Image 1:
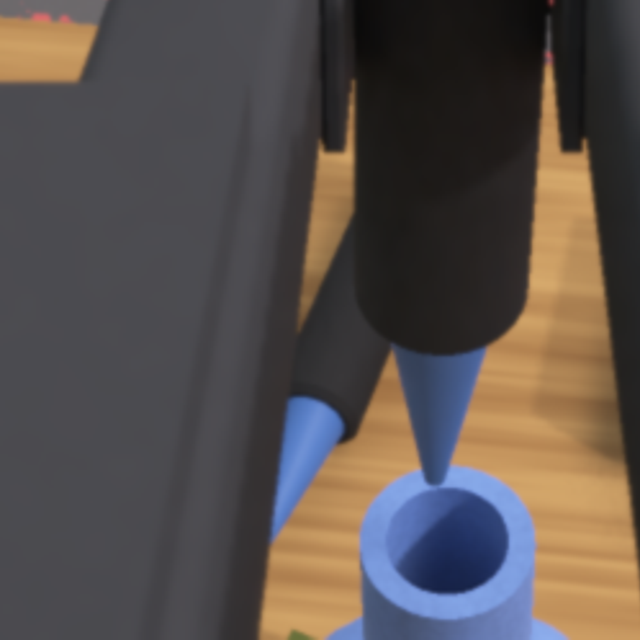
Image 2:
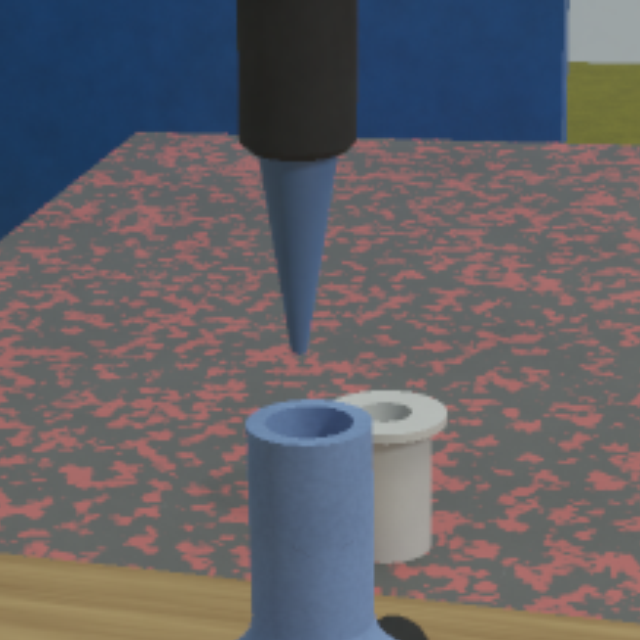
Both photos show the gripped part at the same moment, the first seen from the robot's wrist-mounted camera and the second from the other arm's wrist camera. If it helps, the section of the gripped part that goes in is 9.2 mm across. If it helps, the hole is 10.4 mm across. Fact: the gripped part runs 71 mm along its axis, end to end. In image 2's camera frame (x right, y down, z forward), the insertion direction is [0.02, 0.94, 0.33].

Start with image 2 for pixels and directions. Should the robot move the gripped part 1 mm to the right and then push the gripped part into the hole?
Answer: Yes. It's already straight, so go ahead.
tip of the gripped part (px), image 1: (434, 476)
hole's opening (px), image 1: (447, 540)
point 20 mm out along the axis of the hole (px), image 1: (447, 391)
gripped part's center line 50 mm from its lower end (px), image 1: (449, 51)
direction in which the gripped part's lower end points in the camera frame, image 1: [-0.03, 0.75, 0.66]
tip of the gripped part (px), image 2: (299, 351)
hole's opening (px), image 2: (309, 421)
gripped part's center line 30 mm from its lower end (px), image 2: (297, 95)
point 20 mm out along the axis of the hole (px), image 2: (305, 256)
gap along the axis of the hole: 8 mm
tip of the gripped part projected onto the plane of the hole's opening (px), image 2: (300, 420)
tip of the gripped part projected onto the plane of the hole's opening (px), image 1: (434, 537)

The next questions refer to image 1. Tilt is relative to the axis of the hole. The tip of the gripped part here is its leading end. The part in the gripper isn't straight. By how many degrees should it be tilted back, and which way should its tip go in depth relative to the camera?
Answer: 2°, tip toward the camera
